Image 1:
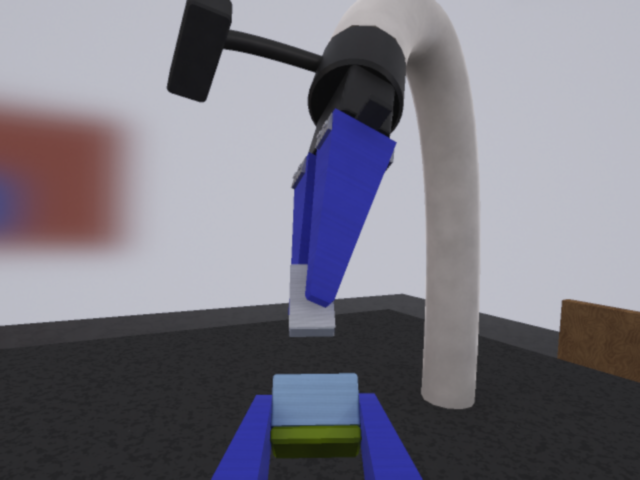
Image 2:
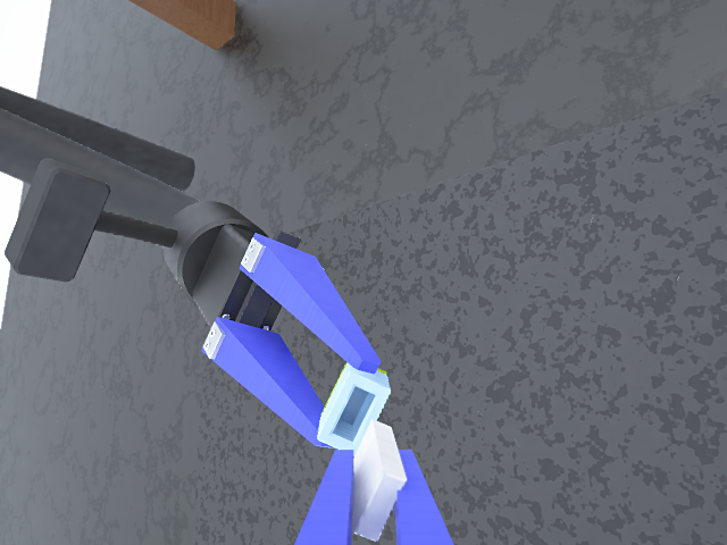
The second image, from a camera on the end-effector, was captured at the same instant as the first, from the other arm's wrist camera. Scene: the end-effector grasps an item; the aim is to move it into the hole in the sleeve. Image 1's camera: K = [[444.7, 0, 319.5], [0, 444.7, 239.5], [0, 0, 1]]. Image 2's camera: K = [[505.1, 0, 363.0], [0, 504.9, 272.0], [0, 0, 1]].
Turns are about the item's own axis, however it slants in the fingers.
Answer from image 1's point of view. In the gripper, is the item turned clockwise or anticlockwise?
Anticlockwise

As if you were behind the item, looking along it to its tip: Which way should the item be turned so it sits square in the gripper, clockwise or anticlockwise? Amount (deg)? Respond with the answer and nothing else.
25 deg anticlockwise
